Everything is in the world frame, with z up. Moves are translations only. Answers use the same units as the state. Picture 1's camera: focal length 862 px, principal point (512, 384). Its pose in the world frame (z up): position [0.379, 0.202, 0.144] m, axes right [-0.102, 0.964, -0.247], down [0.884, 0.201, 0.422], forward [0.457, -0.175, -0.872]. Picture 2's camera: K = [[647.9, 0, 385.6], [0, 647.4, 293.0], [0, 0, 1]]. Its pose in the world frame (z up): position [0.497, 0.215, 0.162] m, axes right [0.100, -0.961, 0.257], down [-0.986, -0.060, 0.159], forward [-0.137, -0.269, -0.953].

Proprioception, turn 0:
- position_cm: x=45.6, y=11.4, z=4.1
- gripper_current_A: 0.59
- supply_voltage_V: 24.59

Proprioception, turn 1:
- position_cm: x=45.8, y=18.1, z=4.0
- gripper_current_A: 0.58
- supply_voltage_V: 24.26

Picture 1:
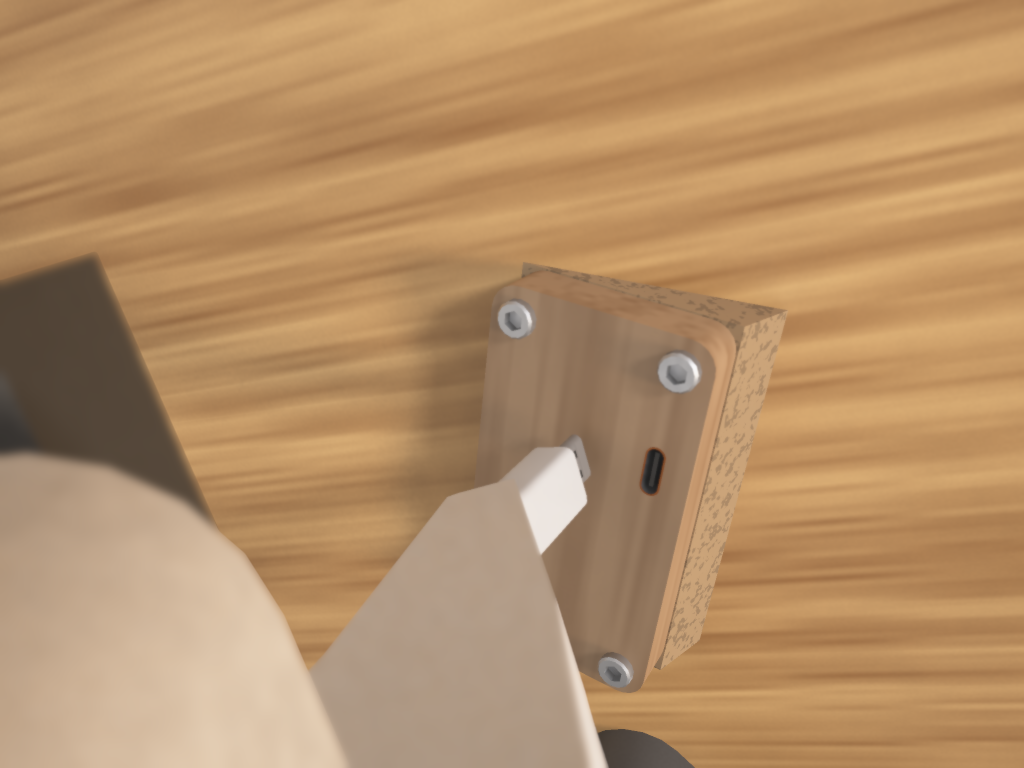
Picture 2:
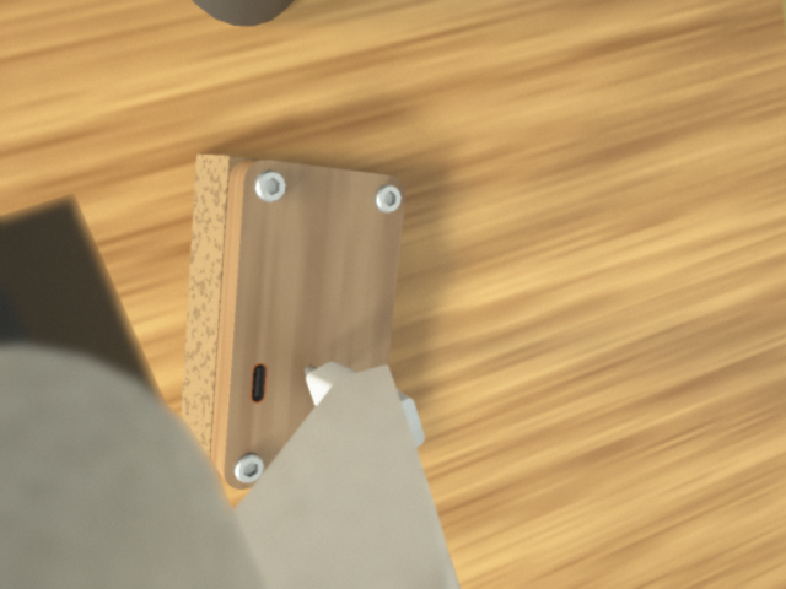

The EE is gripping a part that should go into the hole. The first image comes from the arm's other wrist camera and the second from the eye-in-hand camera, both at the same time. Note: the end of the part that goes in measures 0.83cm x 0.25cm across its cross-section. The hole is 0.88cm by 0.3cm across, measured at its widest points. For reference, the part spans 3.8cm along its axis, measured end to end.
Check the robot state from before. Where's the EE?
x=45.8, y=18.1, z=4.0
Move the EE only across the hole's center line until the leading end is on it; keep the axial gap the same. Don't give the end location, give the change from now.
x=-0.1, y=1.2, z=0.3
